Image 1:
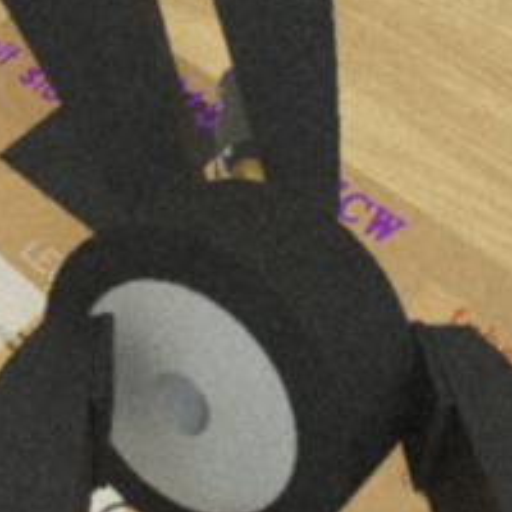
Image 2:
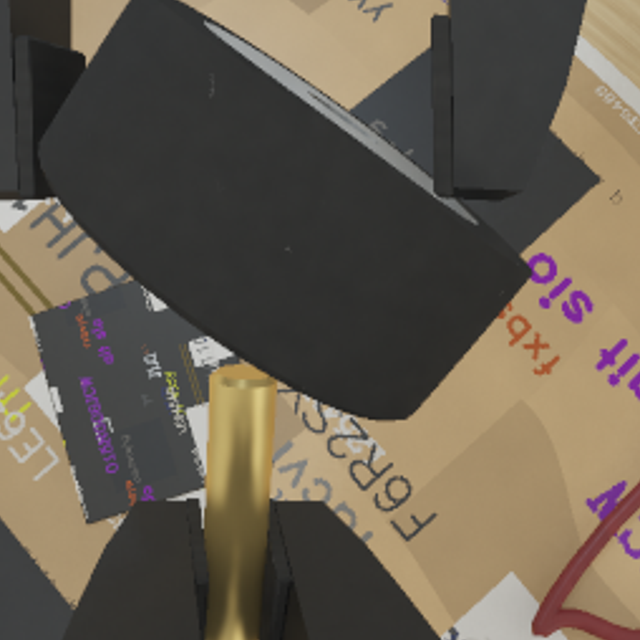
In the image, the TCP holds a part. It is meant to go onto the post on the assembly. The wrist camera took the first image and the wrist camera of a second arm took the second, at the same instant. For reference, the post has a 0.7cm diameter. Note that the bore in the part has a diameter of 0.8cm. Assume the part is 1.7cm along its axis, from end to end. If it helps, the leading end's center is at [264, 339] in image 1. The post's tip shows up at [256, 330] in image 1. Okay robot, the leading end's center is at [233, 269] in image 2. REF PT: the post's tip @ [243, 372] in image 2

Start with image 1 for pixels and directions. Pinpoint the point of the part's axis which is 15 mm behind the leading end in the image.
[193, 394]
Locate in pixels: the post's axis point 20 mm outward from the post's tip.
[259, 417]
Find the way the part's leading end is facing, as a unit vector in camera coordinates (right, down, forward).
[0.62, -0.39, 0.68]
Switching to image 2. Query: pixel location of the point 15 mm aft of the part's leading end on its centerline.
[328, 140]
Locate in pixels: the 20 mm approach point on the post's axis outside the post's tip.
[250, 175]
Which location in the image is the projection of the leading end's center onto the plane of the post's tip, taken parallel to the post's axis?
[228, 387]
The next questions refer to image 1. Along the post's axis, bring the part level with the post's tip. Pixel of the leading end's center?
[261, 293]
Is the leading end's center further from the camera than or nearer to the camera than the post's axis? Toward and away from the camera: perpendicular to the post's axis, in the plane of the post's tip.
nearer
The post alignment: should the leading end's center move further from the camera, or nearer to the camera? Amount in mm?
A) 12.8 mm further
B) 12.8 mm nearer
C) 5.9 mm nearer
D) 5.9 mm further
D
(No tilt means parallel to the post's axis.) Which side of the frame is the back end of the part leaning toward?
Left
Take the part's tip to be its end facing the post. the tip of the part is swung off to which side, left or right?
right
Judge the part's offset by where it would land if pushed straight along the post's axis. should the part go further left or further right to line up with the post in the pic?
further left
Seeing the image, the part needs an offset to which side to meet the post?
The left
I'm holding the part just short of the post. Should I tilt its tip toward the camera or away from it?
Toward the camera.
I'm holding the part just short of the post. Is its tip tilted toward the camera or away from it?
Away from the camera.
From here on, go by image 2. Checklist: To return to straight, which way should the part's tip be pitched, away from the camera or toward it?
The tip should be pitched 7.4° toward the camera.
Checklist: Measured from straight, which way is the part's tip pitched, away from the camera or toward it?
The tip is pitched 7.4° away from the camera.
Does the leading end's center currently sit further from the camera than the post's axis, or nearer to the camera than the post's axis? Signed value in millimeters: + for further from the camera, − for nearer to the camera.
-5.8
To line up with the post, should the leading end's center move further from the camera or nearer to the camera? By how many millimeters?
further, 5.8 mm
